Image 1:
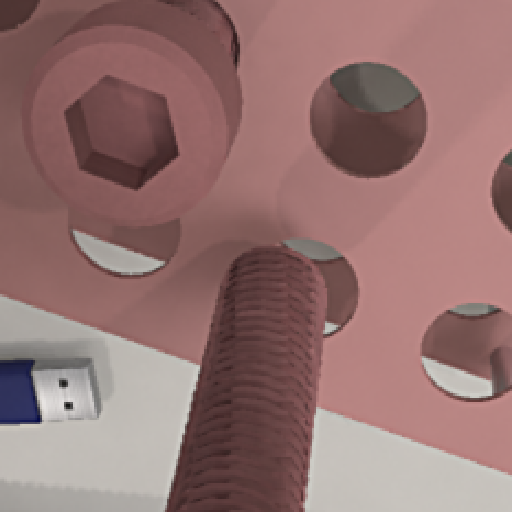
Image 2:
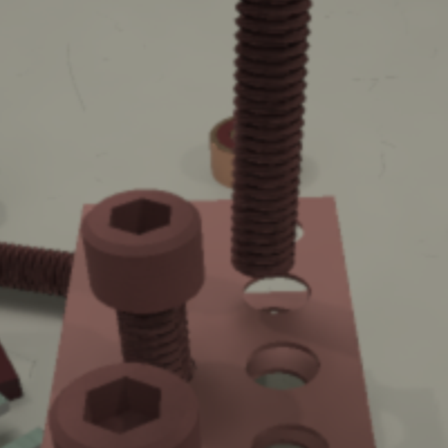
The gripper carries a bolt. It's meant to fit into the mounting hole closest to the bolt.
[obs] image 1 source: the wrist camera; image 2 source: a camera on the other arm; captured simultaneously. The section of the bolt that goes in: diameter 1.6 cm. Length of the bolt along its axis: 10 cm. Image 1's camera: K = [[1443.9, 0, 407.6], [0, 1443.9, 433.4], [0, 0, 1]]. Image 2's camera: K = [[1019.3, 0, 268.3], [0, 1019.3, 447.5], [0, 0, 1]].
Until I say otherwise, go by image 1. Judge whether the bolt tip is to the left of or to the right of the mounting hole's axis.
Left
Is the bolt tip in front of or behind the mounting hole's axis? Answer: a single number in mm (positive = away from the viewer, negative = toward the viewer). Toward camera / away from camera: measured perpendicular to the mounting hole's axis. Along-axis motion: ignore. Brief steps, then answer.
Image 1: tip at (274, 291), mounting hole at (303, 290)
Image 2: tip at (262, 263), mounting hole at (276, 292)
Let g be the gap along the axis, d the offset away from image 1's camera, and s the offset to the right in image 1
s ≈ -4.1 mm
In image 1 it looks 1.0 mm out along the axis: 0.41 g + 0.91 d + 0.02 s = 1.0
In image 2 it looks 6.9 mm out along the axis: 0.81 g + 0.08 d + 0.58 s = 6.9
Solving: g = 11.9 mm, d = -4.2 mm
Answer: -4.2
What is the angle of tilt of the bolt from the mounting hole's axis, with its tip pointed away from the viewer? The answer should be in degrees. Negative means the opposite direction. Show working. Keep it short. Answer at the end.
If it were straight, the bolt would be seen about 24° from end-on
It's seen about 28° from end-on
Its rear end leans 28 - 24 = 4° away from the viewer, so its tip points toward the viewer
Answer: -4
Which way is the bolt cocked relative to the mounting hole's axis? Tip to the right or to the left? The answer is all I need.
Left
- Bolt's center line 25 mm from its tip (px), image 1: (259, 377)
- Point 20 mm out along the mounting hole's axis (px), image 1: (290, 345)
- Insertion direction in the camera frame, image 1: [0.03, -0.48, 0.88]
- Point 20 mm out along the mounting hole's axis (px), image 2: (276, 223)
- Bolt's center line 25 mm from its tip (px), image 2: (266, 167)
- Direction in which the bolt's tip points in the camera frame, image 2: [-0.04, 0.75, 0.66]
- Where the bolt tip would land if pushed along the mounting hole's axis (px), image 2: (263, 303)
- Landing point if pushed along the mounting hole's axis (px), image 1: (283, 260)
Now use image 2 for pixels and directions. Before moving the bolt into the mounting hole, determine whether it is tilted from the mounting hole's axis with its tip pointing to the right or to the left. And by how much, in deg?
3 deg left
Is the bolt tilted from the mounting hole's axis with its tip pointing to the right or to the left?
Left
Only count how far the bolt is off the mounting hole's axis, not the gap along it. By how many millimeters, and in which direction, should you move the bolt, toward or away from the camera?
4.6 mm away from the camera
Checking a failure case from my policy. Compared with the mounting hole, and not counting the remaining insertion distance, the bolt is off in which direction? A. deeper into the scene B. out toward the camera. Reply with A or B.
B
